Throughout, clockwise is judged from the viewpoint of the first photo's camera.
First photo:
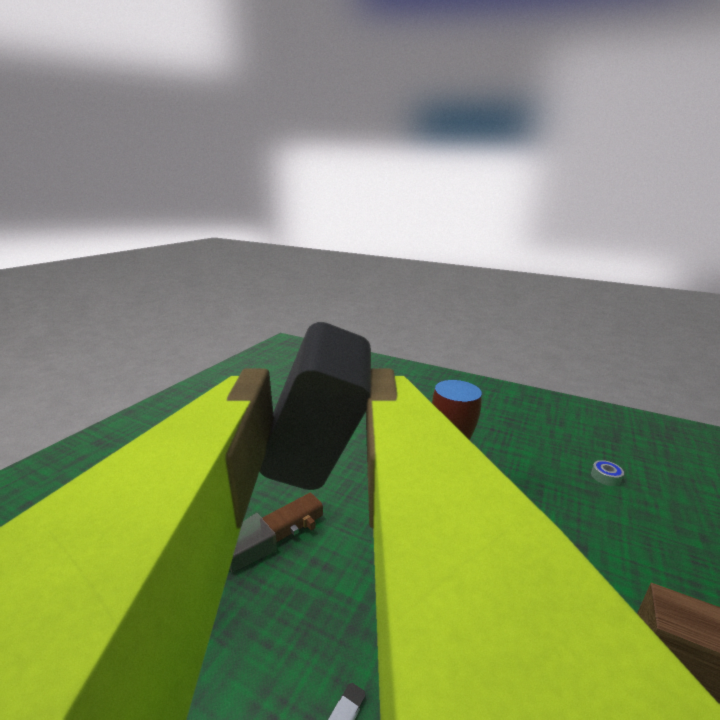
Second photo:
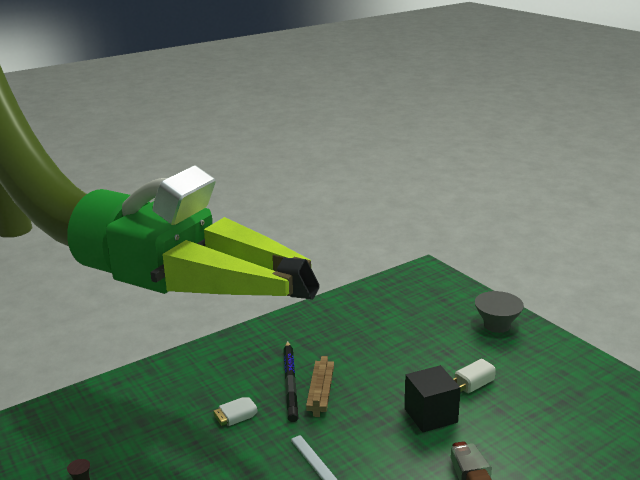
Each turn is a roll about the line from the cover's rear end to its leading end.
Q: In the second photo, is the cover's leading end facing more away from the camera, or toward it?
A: Toward
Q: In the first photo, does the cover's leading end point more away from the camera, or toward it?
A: Away
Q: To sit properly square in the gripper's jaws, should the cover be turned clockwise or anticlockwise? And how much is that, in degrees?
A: 23.1 deg anticlockwise
